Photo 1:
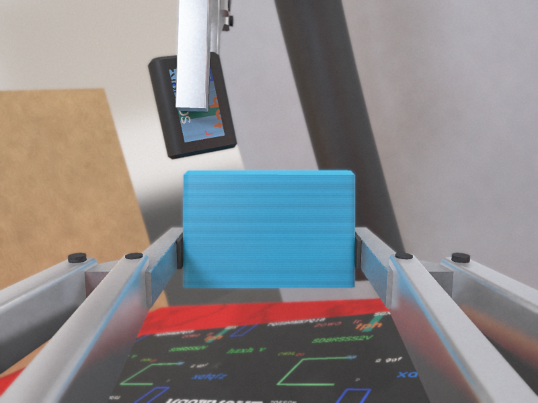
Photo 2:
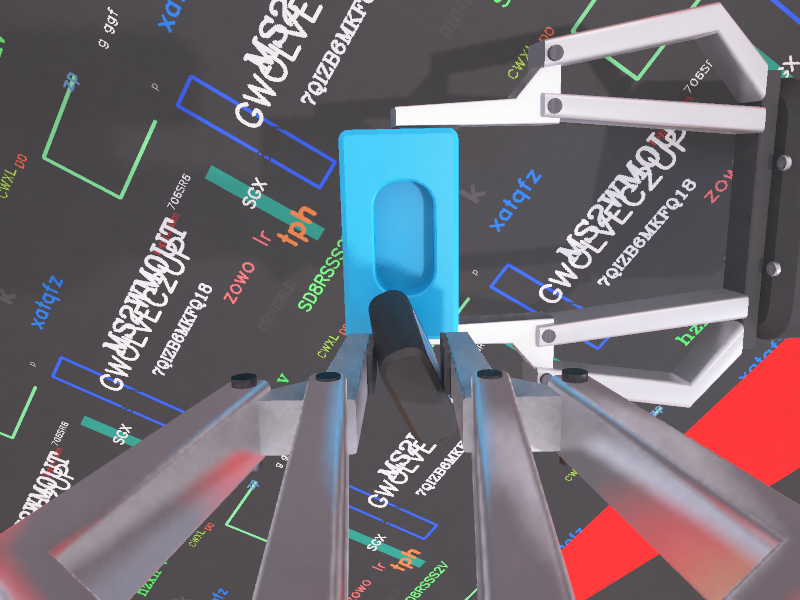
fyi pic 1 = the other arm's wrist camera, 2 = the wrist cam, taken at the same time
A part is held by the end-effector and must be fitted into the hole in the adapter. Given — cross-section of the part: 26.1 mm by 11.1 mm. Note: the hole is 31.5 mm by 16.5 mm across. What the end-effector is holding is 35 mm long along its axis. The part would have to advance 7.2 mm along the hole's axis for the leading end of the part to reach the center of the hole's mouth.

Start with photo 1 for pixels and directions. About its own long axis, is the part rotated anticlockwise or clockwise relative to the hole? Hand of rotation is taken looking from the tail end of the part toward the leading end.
Anticlockwise
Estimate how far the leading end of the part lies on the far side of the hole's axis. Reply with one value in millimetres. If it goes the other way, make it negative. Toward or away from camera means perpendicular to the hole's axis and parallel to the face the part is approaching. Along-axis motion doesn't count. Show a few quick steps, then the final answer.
Leading end at (203, 153), hole at (268, 173)
Gap along the axis ≈ 7.2 mm
Pushed straight in, it lands at (203, 173)
Its miss has a component of 0.5 px further from the camera
Scale that way ≈ 0.19 px/mm
Offset = 0.5 / 0.19 = 2.6 mm
Final answer: 2.6
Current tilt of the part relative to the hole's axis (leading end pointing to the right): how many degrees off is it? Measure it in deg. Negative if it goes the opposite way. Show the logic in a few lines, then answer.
Leading end at (203, 153)
10 mm back along its center line: (198, 126)
If it were straight, that would be at (203, 126)
The difference has a component of 5.5 px to the left
At about 2.74 px/mm, that's 5.5 / 2.74 = 2.0 mm
Its tail end leans asin(2.0 / 10) = 12° that way, so its leading end points to the right
Final answer: 12
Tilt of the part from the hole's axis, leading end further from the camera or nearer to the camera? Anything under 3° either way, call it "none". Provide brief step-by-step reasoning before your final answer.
Leading end at (203, 153)
10 mm back along its center line: (198, 126)
If it were straight, that would be at (203, 126)
The difference has a component of 0.5 px nearer to the camera
At about 0.52 px/mm, that's 0.5 / 0.52 = 1.0 mm
Its tail end leans asin(1.0 / 10) = 6° that way, so its leading end points further from the camera
Final answer: Further
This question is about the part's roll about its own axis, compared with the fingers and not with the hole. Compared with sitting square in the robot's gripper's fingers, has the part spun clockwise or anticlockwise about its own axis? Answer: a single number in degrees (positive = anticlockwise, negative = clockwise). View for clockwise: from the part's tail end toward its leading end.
23
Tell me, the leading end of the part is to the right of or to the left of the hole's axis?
Left
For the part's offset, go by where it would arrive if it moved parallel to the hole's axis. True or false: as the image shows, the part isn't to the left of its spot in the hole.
False
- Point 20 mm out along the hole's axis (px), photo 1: (268, 118)
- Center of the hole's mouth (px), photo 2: (404, 239)
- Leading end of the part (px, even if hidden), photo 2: (401, 331)
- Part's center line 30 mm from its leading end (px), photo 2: (417, 388)
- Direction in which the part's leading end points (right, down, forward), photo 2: [-0.12, -0.39, 0.91]
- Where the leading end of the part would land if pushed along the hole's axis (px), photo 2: (401, 324)
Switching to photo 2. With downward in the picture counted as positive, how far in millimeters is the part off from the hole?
+23.9 mm
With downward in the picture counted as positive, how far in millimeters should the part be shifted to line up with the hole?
-23.9 mm
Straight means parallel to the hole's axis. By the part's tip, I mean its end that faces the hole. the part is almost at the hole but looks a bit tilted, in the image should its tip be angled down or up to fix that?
its tip should be angled down.
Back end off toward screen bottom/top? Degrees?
Toward screen bottom, 11°
